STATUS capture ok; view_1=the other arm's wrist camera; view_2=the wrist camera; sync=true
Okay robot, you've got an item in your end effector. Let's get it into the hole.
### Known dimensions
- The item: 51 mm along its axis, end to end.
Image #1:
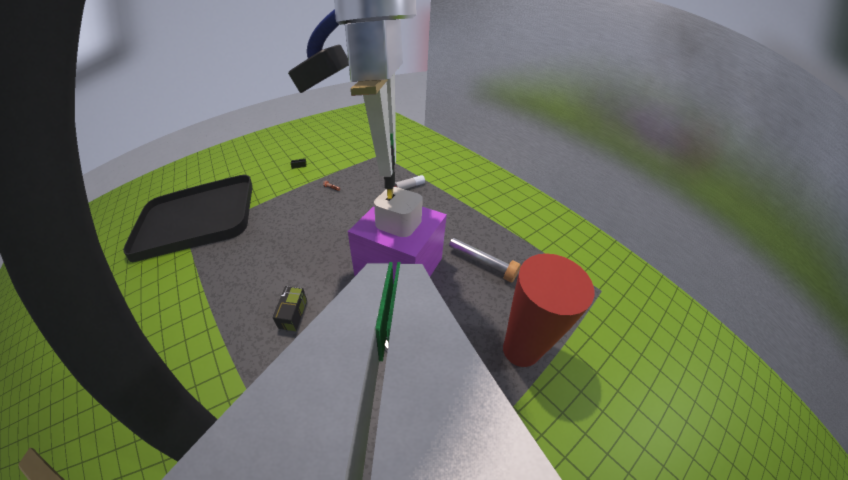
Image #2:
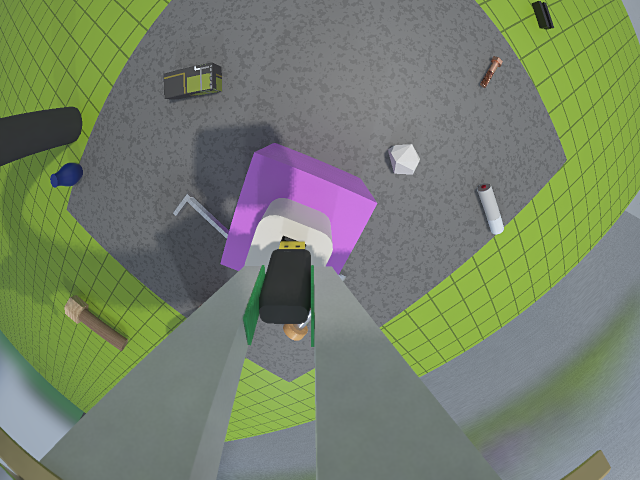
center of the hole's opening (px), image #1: [390, 197]
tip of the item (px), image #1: [390, 195]
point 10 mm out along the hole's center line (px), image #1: [390, 188]
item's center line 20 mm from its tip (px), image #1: [389, 178]
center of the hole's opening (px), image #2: [293, 244]
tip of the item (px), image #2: [292, 245]
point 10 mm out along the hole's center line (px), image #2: [291, 253]
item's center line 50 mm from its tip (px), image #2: [283, 312]
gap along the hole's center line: 0.2 cm
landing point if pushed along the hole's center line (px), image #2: [293, 244]
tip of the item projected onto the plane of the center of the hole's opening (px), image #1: [390, 197]
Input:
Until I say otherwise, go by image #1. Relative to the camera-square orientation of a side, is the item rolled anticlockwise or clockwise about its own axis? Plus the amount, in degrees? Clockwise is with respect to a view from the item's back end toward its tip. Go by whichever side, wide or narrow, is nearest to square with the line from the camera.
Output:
Hard to tell from this view: probably between 28° clockwise and 7° anticlockwise. I'd look again from closer, or from another side.
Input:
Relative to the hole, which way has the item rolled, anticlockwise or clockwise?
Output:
anticlockwise
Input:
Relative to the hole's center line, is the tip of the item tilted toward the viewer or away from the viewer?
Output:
toward
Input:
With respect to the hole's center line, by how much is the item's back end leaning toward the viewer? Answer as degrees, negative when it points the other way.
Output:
-2
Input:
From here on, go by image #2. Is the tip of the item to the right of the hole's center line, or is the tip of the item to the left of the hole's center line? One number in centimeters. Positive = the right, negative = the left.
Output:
0.0
